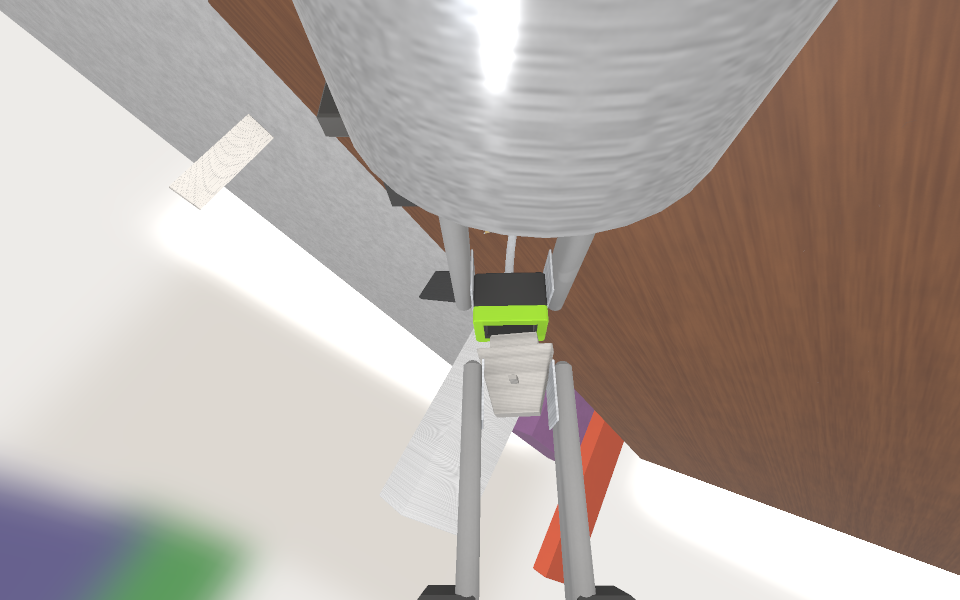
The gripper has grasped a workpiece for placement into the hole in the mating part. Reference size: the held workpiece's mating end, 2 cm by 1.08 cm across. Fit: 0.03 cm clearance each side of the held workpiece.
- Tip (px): (515, 338)
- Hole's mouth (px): (510, 331)
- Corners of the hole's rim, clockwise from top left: (485, 326), (535, 325), (533, 336), (487, 337)
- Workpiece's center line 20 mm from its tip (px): (516, 382)
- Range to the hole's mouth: 16.4 cm
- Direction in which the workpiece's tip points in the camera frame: [0.00, -0.88, 0.48]
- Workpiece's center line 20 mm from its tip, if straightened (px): (516, 382)
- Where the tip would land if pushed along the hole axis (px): (514, 334)

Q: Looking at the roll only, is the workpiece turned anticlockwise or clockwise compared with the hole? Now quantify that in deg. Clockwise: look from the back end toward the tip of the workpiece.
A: 9° anticlockwise

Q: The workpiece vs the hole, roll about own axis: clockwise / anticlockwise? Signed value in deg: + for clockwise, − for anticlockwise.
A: -9

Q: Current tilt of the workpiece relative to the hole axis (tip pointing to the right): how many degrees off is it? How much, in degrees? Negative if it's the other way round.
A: 0

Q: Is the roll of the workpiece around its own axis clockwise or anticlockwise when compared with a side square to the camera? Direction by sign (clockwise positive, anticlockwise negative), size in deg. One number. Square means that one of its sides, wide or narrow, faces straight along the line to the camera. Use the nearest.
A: -8

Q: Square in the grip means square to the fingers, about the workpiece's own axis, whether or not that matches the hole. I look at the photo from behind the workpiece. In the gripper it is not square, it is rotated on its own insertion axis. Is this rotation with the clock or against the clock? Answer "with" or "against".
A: against

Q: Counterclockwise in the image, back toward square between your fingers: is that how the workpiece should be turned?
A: No

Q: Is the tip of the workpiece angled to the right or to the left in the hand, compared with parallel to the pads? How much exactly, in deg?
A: 0°

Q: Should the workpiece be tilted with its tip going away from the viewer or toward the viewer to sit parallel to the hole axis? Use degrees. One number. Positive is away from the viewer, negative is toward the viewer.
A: 0

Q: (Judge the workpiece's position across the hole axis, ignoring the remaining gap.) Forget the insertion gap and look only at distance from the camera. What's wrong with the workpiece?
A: Too far from the camera.

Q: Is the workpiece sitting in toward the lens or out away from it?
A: out
